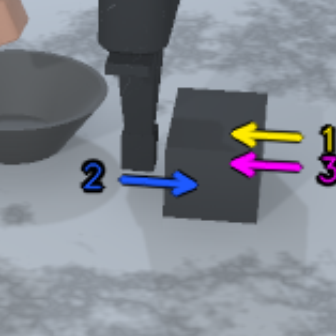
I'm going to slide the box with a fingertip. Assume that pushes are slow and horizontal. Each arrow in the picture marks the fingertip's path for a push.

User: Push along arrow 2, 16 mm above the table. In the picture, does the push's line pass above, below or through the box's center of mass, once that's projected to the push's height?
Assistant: Below it

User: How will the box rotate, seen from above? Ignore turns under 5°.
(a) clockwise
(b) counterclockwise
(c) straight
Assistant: b
